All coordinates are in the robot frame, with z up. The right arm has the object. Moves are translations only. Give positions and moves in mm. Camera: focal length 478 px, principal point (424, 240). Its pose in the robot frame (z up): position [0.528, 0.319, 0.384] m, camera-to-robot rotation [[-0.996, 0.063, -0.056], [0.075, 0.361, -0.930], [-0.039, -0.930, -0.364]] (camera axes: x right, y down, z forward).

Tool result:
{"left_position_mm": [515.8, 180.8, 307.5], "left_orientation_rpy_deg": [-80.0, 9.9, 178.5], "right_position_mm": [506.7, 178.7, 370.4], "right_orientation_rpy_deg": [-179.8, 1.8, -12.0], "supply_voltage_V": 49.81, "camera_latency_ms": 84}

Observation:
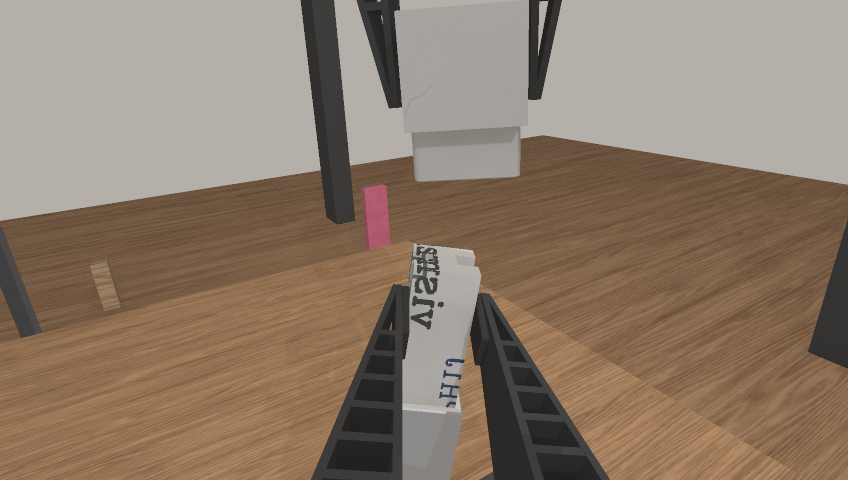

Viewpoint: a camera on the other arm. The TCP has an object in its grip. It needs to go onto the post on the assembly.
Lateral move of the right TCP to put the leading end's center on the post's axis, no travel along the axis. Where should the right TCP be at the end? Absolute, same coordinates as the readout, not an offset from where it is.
[508.7, 179.5, 370.7]
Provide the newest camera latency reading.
84 ms
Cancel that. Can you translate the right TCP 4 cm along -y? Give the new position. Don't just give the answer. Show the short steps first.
Now at [506.7, 178.7, 370.4]
Move by [0.0, -40.0, 0.0]
x: 506.7 + 0.0 = 506.7
y: 178.7 - 40.0 = 138.7
z: 370.4 + 0.0 = 370.4
Answer: [506.7, 138.7, 370.4]
